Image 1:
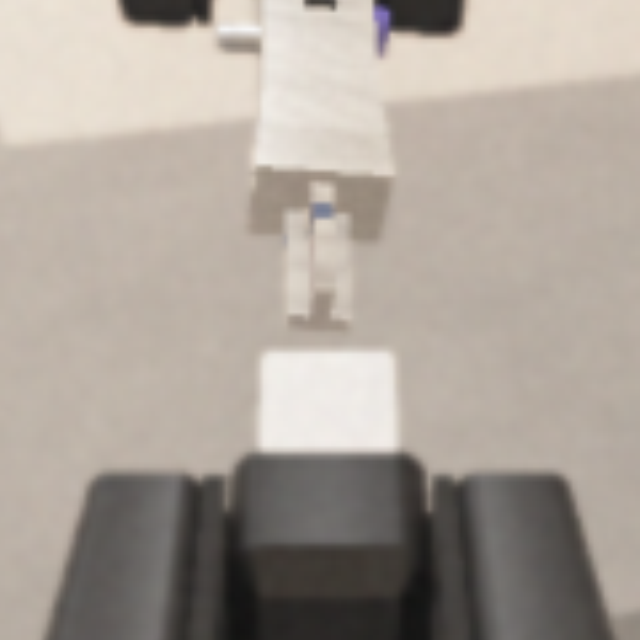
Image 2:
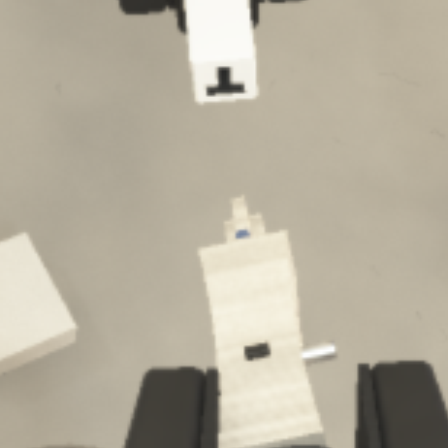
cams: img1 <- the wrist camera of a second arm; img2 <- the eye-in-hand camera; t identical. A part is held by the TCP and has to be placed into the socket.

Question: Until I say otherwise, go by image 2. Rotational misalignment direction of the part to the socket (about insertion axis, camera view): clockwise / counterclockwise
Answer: counterclockwise
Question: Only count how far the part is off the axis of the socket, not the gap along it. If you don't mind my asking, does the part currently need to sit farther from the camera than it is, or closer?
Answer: closer
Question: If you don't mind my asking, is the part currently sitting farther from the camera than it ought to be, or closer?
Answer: farther
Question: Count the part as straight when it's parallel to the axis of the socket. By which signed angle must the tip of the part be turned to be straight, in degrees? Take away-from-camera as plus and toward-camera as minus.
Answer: -20°
